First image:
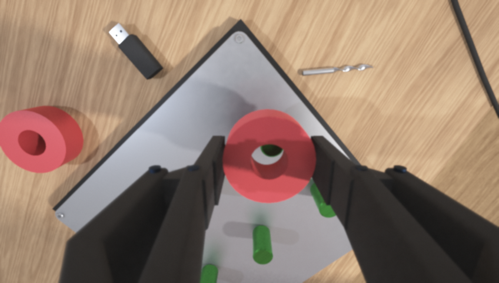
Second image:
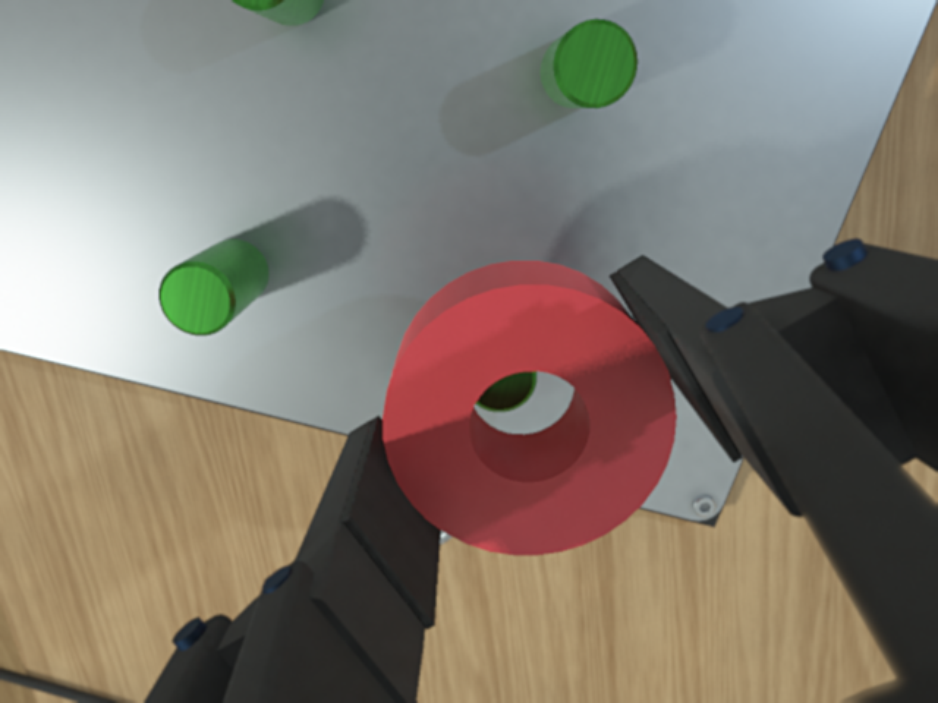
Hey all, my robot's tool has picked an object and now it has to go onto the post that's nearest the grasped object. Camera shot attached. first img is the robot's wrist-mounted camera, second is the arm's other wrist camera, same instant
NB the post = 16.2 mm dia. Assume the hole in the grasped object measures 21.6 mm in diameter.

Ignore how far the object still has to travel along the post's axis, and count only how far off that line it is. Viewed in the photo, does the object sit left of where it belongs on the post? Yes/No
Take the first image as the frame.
Yes
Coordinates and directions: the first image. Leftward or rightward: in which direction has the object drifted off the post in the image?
Leftward
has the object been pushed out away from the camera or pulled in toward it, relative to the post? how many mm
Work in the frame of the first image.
pulled in toward the camera, 1.9 mm
